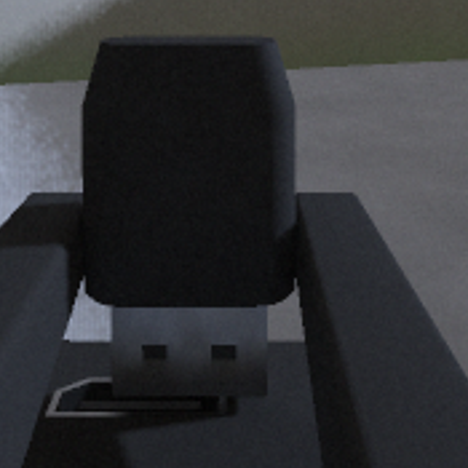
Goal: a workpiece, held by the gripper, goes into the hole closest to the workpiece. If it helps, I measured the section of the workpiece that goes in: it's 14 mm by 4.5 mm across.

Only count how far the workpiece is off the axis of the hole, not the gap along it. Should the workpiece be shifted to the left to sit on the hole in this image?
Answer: Yes
